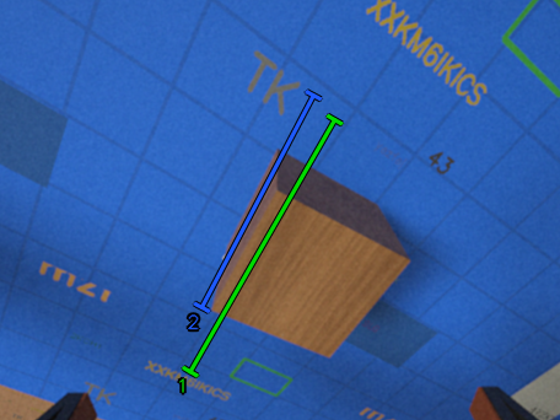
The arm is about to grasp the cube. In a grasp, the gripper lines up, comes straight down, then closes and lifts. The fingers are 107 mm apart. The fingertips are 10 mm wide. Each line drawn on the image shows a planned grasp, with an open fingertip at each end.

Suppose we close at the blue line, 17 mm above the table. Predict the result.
It's held firmly, and lifts cleanly.
